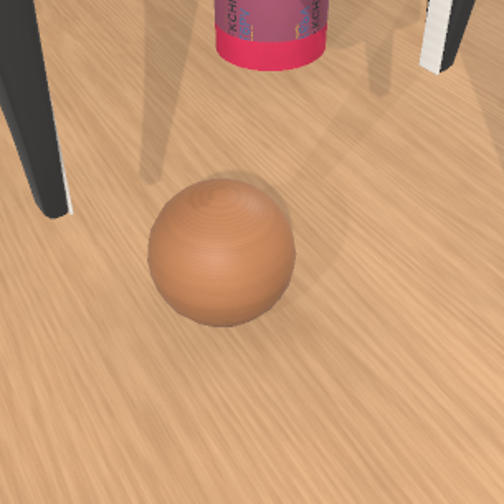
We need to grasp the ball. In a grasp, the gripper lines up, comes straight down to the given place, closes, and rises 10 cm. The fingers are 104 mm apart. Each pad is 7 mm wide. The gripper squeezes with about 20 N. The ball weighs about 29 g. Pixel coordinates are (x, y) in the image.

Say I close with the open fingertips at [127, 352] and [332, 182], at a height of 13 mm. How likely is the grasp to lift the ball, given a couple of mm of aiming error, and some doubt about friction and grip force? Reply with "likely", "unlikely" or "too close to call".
likely
